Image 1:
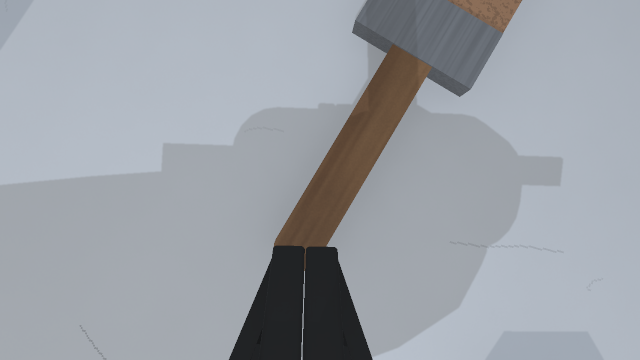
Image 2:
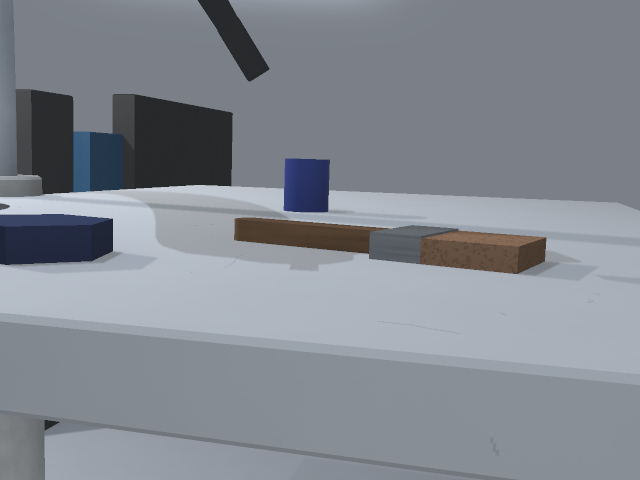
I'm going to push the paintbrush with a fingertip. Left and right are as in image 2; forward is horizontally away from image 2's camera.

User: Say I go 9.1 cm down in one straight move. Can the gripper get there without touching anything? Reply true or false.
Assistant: false
